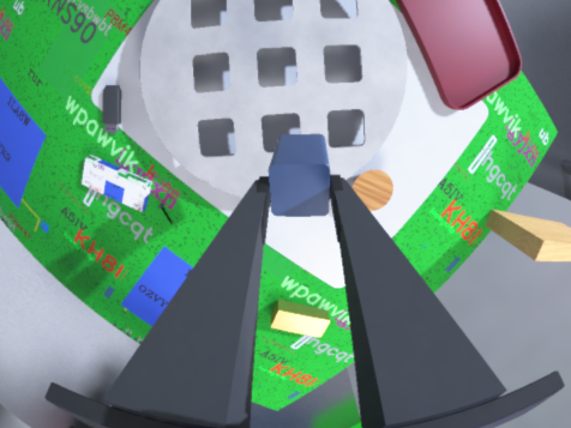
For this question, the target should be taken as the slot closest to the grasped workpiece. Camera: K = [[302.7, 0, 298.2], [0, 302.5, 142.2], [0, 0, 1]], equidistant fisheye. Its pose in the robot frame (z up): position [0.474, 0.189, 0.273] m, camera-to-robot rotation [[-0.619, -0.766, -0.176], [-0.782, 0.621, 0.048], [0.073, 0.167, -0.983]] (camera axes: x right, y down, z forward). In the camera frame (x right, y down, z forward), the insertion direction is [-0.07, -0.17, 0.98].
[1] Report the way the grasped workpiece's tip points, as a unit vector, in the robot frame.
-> [0.06, -0.18, -0.98]

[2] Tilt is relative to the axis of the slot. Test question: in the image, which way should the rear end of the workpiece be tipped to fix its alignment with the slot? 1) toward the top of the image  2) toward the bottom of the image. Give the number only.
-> 1

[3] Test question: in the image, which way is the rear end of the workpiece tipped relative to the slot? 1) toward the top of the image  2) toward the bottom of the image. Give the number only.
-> 2

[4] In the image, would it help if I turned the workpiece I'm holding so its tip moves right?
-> No

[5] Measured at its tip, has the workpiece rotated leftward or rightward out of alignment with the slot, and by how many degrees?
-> Rightward, 6°

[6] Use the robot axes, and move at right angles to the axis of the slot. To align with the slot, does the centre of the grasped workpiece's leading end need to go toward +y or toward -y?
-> +y

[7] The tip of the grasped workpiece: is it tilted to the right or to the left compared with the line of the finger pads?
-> right

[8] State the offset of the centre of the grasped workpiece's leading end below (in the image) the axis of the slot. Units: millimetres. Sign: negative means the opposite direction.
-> 6.2

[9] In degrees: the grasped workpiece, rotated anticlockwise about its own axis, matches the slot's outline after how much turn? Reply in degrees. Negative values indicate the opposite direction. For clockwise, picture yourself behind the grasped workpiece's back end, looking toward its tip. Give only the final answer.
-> 2

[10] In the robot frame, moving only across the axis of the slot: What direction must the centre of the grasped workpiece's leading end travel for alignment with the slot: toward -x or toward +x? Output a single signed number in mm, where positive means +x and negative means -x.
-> 12.2

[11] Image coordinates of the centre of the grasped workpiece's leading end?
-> [301, 156]

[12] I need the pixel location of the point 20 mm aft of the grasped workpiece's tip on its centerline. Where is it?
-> [301, 168]

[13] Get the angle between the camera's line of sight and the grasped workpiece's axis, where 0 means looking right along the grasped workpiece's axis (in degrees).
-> 21

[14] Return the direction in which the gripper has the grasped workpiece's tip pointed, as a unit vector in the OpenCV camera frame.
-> [0.03, -0.32, 0.95]

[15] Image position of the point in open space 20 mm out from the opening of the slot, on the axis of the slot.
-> [281, 136]

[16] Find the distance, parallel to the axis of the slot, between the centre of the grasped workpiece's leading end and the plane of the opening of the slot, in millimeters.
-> Unclear from nearly end-on: about 49 to 75 mm. A side view would settle it.

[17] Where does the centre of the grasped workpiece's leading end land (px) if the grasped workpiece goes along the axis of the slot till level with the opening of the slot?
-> [295, 140]
